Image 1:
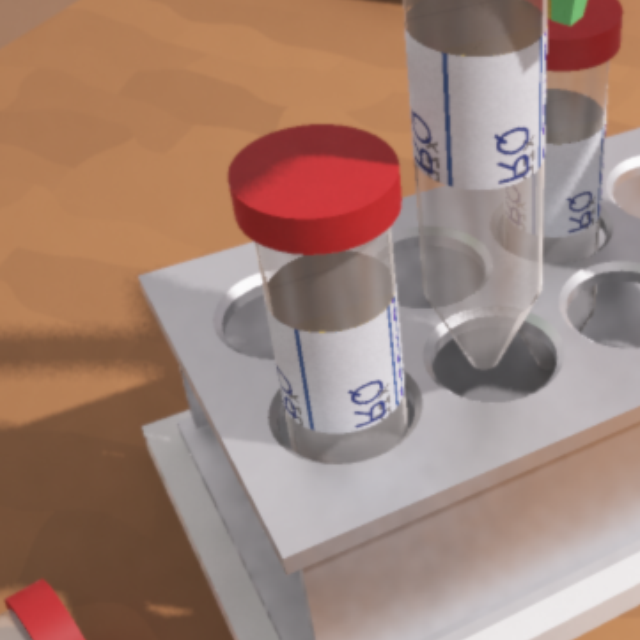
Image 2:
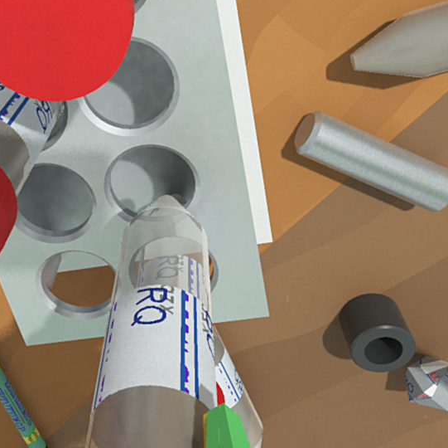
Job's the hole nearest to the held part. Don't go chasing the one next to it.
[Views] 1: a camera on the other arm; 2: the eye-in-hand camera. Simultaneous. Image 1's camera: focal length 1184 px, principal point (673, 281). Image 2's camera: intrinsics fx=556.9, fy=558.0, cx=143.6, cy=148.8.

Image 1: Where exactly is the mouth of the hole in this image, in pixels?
(494, 352)
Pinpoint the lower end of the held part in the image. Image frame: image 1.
(484, 359)
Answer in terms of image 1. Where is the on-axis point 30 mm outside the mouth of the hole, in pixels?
(492, 248)
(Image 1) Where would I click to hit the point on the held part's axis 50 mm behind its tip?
(479, 173)
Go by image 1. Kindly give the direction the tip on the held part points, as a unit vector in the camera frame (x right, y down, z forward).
[-0.08, 0.76, 0.64]
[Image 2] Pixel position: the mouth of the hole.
(152, 188)
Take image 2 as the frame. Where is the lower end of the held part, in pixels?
(166, 203)
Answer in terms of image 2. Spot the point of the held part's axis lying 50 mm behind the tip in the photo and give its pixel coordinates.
(160, 311)
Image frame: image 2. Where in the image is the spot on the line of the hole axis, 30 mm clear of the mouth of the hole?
(146, 242)
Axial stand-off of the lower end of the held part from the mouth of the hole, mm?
3 mm
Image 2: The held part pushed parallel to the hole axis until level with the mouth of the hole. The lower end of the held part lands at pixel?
(167, 198)
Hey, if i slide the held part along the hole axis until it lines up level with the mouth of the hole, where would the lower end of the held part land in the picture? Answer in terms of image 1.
(484, 370)
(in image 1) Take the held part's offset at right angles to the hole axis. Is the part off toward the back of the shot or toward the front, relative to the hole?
Toward the front
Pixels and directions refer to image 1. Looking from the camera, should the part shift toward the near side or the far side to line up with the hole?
Far side
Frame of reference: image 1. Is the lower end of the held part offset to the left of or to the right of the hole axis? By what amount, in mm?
Left, 2 mm
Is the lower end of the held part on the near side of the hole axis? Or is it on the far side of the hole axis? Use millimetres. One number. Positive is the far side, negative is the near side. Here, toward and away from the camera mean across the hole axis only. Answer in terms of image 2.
3
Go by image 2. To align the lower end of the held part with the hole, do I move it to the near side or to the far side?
Near side
